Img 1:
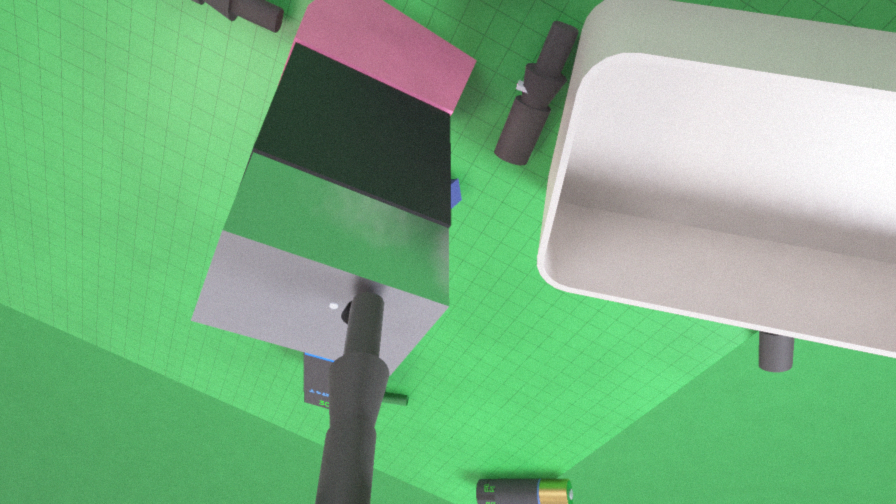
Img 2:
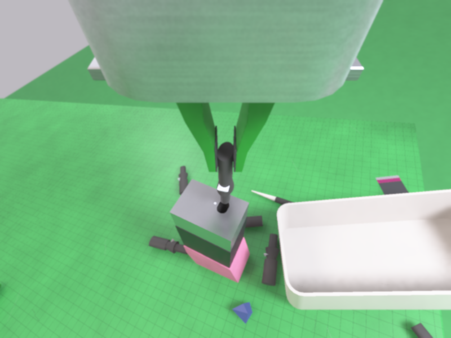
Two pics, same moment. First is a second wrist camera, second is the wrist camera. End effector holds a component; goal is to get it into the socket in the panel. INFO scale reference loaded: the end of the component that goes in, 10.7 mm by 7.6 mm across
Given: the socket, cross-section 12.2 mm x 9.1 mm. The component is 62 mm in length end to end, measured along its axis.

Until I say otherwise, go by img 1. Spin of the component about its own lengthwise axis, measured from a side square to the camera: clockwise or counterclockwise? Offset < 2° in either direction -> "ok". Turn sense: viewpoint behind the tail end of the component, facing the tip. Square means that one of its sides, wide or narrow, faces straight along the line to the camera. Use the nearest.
Clockwise
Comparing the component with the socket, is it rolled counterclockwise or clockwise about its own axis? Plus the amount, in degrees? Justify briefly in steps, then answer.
Across its tip, its midline runs from [352, 302] to [382, 308]
Matched to the socket, that would run from [353, 301] to [381, 310]
So it's rolled about 12° counterclockwise
So: Counterclockwise, 12°
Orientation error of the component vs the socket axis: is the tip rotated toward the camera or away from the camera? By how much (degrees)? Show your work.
If it were straight, the component would be seen about 52° from end-on
It's seen about 52° from end-on
Its tail end leans 52 - 52 = 0°
So: 0°
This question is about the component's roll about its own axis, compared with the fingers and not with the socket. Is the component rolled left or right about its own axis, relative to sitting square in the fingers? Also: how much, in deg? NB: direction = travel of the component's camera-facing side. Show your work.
Across its tip, its midline runs from [352, 302] to [382, 308]
Square in the fingers, that would run from [352, 305] to [382, 306]
So it's rolled about 13° right
So: Right, 13°
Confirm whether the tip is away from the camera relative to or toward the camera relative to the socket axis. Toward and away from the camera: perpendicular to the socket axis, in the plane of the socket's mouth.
Toward
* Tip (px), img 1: [367, 305]
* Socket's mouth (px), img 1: [361, 313]
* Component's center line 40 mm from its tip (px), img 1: [346, 468]
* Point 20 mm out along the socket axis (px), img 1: [352, 383]
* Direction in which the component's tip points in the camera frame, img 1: [0.00, -0.72, 0.70]
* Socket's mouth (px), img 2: [223, 206]
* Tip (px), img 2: [225, 198]
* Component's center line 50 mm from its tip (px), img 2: [225, 162]
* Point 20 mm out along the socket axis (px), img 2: [222, 195]
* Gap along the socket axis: 2.6 mm
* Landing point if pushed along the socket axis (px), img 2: [225, 199]
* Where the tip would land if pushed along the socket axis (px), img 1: [368, 297]
